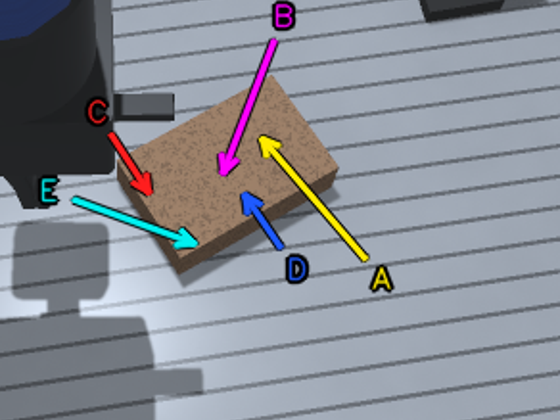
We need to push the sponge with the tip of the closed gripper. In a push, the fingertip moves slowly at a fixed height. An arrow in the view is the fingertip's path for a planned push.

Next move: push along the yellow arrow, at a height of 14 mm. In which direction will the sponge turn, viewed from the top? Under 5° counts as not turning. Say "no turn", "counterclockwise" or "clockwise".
counterclockwise
